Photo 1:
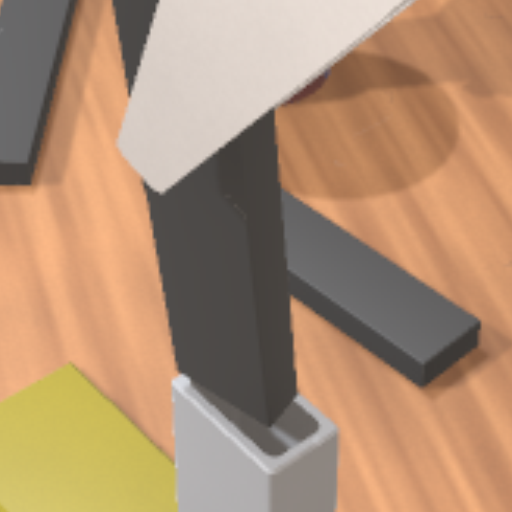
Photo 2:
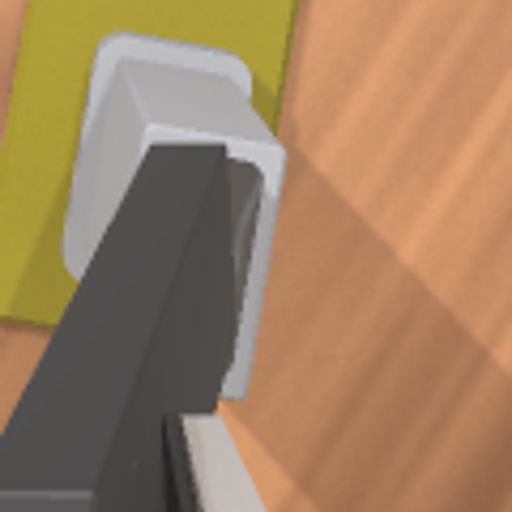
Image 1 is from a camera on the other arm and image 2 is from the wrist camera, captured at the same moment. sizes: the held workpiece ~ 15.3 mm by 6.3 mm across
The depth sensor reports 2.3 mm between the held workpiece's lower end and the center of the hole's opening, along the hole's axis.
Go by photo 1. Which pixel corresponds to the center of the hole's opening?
(254, 403)
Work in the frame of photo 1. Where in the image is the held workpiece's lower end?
(236, 382)
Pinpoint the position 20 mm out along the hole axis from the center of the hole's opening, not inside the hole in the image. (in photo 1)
(253, 288)
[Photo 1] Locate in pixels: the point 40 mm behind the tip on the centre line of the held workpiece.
(211, 184)
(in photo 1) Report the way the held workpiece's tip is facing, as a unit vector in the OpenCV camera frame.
[0.06, 0.68, 0.73]
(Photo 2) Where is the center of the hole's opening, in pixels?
(195, 263)
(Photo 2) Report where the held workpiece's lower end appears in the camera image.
(193, 236)
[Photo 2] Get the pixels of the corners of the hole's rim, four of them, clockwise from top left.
(161, 145), (267, 164), (230, 382), (124, 362)
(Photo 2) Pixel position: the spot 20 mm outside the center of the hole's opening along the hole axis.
(219, 321)
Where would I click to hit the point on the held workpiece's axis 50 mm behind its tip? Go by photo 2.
(108, 465)
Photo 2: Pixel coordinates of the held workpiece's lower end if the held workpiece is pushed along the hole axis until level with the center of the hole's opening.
(191, 230)
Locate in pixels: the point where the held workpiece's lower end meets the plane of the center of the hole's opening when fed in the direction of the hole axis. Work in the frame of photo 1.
(237, 395)
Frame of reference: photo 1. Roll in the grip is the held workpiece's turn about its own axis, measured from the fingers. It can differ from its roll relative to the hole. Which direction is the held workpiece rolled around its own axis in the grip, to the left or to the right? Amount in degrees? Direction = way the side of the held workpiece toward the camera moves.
Right, 0.6°
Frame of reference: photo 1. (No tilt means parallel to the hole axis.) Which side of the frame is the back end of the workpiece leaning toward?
Left
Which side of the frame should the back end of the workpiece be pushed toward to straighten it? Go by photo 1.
Right
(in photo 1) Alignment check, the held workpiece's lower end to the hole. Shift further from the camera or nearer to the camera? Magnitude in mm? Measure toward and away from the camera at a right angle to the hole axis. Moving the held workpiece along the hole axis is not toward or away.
Nearer, 1 mm
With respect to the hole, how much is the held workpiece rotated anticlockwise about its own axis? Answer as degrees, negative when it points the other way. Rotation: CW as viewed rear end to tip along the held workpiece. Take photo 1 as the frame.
+13.1
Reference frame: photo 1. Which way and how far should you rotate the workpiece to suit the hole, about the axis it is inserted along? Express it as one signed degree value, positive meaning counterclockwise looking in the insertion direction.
-13.1°
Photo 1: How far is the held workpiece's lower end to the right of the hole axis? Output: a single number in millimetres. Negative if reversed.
-2
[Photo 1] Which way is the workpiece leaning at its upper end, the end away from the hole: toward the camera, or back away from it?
Toward the camera
